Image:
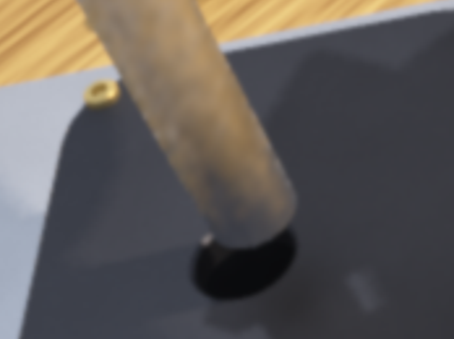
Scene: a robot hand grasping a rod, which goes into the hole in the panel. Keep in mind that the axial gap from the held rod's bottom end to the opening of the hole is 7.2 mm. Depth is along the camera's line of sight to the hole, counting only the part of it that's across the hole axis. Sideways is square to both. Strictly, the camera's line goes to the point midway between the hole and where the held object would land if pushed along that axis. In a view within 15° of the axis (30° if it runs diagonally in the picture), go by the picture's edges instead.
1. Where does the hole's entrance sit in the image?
[243, 256]
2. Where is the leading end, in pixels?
[257, 221]
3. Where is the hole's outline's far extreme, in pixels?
[228, 224]
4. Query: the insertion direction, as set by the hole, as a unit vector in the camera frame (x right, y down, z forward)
[0.20, 0.73, 0.65]
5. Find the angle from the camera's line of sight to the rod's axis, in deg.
47.8 degrees
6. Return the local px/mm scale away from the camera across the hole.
5.2
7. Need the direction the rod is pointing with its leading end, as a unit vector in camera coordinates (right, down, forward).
[0.24, 0.72, 0.65]
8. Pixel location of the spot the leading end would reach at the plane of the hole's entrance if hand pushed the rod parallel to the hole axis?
[274, 257]
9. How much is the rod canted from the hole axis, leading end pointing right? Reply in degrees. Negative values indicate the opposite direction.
2.7
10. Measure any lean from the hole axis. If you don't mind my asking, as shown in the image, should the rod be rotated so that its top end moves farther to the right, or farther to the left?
Its top end should move 2.7° farther to the right.
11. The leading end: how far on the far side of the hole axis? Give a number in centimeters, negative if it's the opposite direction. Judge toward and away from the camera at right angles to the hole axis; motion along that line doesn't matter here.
-0.27
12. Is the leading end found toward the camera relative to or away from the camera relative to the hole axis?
Toward
